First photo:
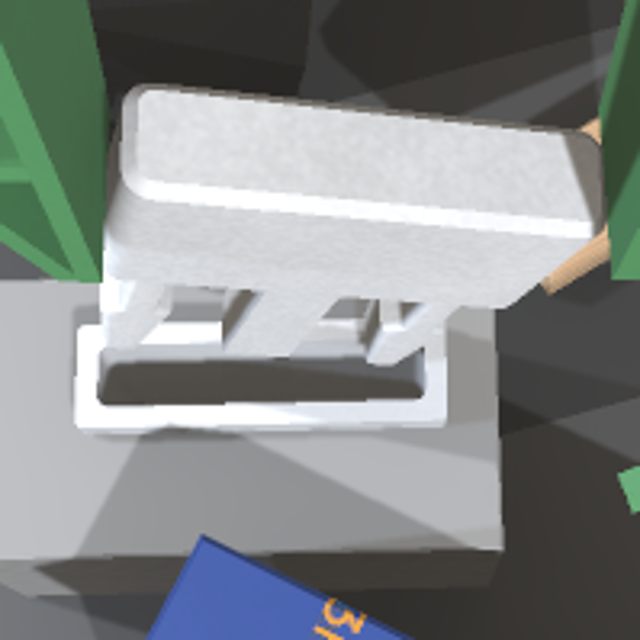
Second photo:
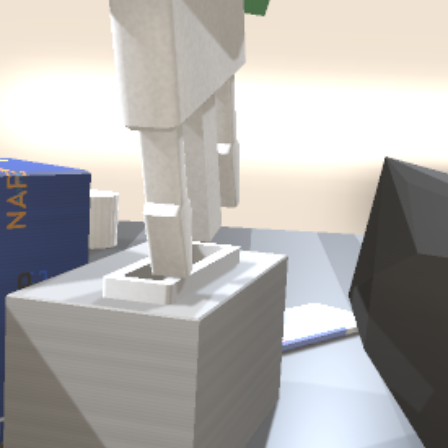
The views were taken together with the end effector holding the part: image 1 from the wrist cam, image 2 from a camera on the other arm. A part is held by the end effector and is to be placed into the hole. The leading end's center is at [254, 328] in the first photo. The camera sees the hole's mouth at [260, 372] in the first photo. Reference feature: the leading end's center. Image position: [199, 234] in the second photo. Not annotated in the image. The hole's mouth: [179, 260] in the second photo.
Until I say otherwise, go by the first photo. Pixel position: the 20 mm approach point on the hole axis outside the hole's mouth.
[239, 313]

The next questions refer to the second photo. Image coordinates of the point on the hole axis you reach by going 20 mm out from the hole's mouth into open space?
[184, 143]

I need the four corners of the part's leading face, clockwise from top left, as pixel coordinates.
[209, 198], [240, 200], [186, 278], [150, 274]

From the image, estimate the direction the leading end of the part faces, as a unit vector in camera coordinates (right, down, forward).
[0.05, 0.91, 0.42]

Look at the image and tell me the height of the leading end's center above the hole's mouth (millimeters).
4.8 mm

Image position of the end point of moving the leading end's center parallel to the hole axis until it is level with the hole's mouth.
[198, 261]

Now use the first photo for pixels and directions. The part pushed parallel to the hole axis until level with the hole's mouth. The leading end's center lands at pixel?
[258, 341]

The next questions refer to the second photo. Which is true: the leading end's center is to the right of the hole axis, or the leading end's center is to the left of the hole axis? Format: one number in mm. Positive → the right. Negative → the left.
+3.2

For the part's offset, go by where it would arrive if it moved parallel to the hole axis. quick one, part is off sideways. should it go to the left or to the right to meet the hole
to the left

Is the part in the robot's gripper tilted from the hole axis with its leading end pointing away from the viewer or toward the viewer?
away

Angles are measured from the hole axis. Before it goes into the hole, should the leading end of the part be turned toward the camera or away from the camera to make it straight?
toward

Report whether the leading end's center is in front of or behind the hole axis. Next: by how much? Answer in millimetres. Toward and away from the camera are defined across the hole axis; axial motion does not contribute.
in front, 0.9 mm

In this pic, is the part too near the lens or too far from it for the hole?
Too near

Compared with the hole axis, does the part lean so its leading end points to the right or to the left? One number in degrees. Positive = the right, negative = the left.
+6

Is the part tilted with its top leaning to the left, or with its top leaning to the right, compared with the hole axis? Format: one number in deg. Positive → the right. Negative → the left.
-6

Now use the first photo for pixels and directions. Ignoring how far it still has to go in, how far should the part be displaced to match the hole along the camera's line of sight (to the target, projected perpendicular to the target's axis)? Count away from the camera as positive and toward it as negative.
-3.2 mm

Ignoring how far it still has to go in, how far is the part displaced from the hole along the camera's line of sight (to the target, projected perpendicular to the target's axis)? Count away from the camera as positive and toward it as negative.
+3.2 mm

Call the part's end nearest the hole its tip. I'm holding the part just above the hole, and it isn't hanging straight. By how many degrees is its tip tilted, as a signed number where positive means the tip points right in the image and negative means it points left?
-17°
